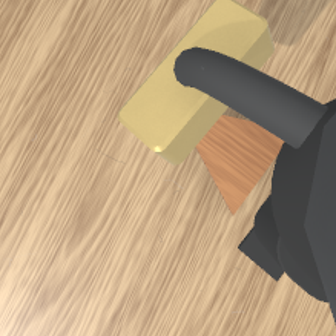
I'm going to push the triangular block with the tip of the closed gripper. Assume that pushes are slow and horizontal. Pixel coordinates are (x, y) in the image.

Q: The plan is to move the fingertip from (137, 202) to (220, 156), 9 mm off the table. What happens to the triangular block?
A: It slides along with almost no turn.
